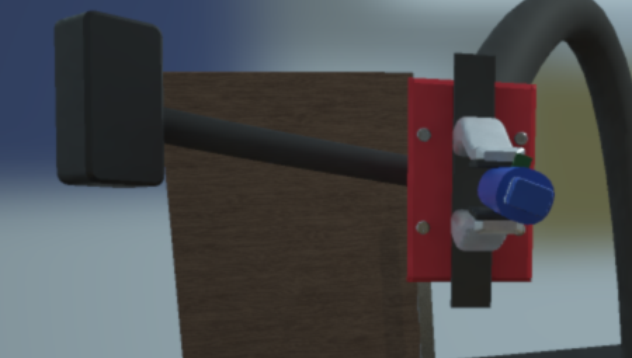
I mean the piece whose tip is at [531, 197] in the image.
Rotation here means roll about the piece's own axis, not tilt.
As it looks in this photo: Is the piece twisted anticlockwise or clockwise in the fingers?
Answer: Clockwise
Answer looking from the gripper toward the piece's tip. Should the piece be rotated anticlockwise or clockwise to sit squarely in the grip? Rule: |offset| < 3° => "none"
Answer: Clockwise
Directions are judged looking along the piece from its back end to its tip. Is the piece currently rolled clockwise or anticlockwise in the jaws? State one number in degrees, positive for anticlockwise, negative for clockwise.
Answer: 19
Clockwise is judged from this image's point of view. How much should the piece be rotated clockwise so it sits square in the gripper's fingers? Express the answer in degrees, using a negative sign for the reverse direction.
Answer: -19
